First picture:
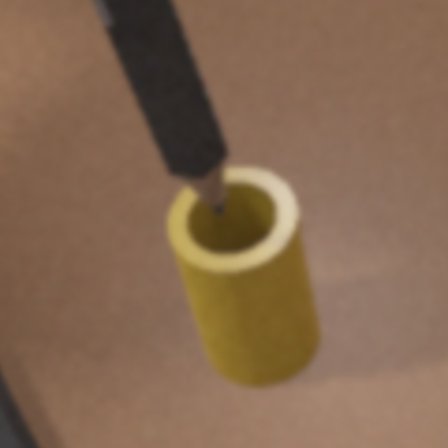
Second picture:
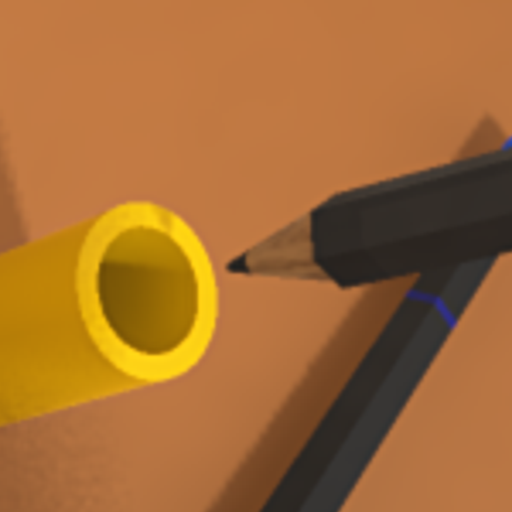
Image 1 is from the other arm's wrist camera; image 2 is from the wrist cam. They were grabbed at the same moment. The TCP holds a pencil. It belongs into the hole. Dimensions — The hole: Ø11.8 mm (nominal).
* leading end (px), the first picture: (220, 212)
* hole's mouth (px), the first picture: (232, 217)
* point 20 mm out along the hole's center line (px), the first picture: (205, 112)
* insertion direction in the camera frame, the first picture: [0.02, 0.52, 0.86]
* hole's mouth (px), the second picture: (149, 289)
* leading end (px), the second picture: (229, 267)
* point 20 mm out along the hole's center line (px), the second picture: (293, 240)
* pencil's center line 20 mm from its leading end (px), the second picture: (399, 226)
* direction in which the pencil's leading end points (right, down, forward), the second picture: [-0.75, 0.33, 0.57]
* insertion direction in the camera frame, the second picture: [-0.67, 0.39, 0.63]
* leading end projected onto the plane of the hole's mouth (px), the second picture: (184, 282)
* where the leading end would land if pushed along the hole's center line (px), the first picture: (229, 245)
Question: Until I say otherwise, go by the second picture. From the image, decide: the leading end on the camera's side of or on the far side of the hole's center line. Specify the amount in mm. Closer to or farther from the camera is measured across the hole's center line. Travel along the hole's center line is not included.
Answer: 4.3 mm to the far side
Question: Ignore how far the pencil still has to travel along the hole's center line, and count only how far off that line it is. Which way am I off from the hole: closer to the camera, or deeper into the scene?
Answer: Deeper into the scene.
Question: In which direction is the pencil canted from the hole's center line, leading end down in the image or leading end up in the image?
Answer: up
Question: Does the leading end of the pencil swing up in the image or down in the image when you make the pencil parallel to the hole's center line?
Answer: down
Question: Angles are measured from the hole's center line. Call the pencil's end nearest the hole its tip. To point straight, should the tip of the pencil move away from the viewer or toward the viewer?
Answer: away
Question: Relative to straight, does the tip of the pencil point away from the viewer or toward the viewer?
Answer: toward
